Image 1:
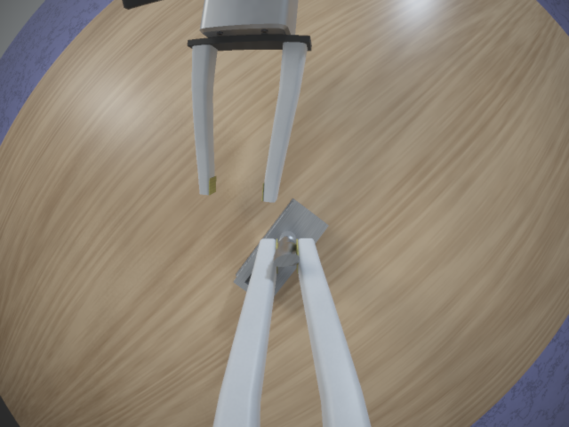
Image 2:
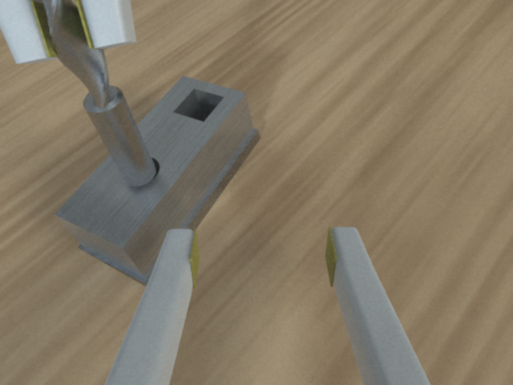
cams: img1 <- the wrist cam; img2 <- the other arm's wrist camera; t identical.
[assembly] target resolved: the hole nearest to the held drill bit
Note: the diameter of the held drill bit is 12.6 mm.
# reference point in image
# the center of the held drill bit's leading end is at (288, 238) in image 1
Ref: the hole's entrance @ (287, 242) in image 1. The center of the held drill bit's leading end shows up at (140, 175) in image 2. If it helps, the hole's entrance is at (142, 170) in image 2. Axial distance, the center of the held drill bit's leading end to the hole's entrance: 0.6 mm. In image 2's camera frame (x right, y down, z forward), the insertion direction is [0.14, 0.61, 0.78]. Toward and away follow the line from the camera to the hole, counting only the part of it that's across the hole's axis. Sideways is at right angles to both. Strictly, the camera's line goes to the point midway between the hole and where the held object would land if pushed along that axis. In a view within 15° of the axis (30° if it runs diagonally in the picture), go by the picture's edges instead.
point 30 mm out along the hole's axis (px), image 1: (288, 248)
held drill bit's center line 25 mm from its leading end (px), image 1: (287, 242)
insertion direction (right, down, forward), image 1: [-0.02, -0.02, 1.00]
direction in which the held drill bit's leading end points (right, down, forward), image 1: [0.02, -0.02, 1.00]
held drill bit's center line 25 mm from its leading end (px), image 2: (117, 128)
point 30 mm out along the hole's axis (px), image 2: (111, 112)
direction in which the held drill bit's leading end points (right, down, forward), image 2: [0.10, 0.61, 0.79]
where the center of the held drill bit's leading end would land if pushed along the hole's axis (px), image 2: (141, 176)
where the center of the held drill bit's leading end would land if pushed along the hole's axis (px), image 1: (287, 238)
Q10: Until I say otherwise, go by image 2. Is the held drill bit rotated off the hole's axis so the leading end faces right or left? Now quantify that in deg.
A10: 2° left
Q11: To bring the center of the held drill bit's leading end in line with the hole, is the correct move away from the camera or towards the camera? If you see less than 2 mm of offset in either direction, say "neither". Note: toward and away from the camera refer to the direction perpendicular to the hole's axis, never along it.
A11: away
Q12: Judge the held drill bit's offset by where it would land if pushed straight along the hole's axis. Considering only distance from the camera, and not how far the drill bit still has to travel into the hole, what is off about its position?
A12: It is too close to the camera
